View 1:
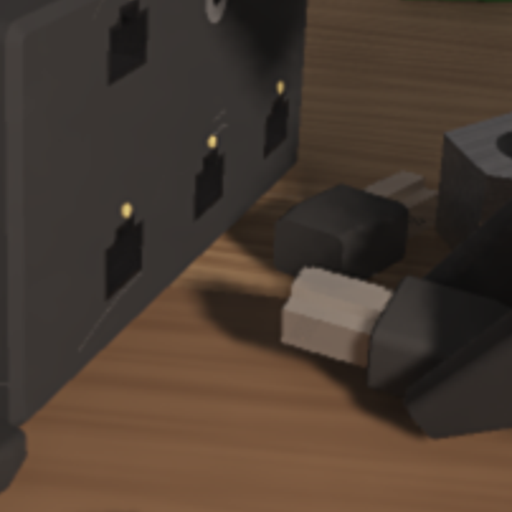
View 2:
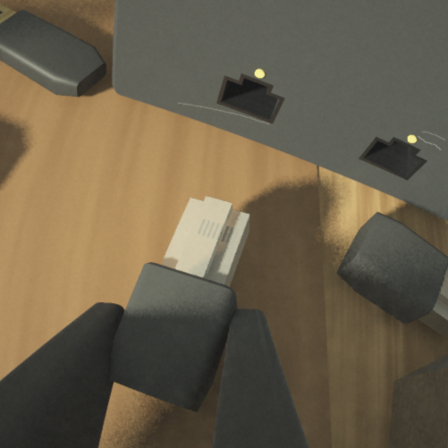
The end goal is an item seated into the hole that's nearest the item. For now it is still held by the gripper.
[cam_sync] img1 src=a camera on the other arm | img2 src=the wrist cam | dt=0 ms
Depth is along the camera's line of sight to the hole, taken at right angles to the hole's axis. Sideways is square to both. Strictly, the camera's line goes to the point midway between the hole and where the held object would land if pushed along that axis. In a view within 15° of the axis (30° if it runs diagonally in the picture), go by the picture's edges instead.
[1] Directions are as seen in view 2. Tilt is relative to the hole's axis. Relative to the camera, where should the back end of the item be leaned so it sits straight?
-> Toward the camera
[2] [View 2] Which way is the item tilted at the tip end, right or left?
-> Right
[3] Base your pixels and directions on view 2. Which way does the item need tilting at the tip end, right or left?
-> Left
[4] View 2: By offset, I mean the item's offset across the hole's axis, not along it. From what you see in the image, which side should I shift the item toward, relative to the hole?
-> The left
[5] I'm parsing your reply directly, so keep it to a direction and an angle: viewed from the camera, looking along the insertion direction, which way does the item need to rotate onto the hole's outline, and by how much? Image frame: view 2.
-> clockwise 13°
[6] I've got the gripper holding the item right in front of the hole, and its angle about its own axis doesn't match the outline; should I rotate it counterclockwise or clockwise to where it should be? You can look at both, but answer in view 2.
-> Rotate it 13° clockwise.
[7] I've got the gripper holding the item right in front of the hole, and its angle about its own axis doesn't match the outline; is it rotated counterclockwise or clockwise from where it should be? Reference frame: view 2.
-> It's rotated 13° counterclockwise from where it should be.
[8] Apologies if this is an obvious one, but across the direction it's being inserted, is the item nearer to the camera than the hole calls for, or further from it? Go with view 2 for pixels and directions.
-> further
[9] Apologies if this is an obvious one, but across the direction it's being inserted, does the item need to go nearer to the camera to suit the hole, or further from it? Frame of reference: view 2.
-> nearer
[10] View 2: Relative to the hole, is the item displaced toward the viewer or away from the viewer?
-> Away from the viewer
